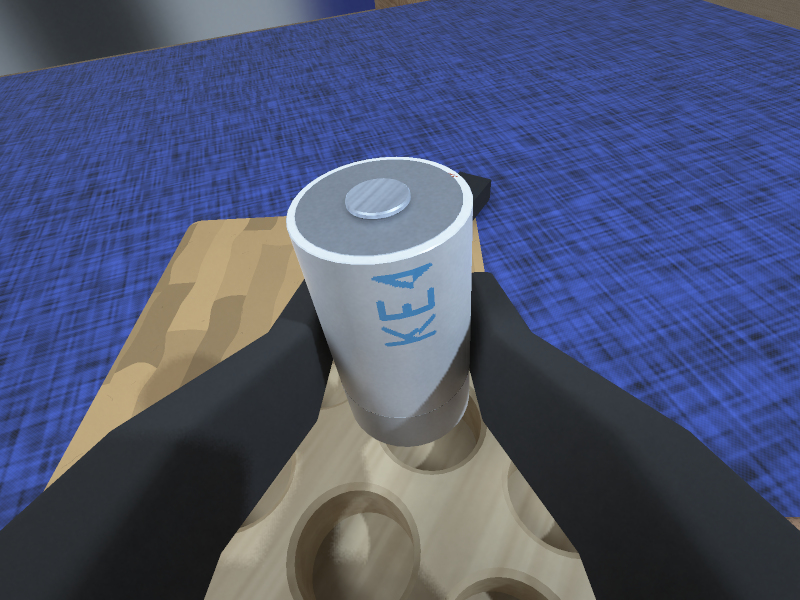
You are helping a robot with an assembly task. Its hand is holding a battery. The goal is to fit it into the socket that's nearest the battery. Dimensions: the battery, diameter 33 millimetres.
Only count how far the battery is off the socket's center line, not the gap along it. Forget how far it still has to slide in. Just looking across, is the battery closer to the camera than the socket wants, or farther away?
closer

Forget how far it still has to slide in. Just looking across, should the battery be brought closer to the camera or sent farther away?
farther away

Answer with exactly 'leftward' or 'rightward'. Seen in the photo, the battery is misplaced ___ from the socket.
leftward

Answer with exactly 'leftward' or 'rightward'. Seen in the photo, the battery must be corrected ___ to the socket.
rightward

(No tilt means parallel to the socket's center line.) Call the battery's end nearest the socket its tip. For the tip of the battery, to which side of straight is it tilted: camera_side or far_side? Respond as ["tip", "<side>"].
["tip", "camera_side"]

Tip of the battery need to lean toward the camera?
No

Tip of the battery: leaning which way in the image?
Right

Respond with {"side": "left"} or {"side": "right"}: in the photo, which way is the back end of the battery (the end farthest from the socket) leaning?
{"side": "left"}
